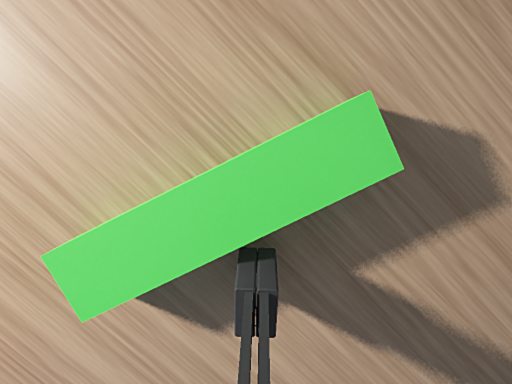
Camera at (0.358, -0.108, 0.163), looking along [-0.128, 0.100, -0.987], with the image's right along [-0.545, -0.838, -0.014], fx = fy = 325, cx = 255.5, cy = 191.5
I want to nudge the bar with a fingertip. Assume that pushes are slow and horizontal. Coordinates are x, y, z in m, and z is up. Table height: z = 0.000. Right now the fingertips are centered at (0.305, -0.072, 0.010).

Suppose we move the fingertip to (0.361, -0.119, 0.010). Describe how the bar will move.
It slides, and turns counterclockwise by about 30° (seen from above).
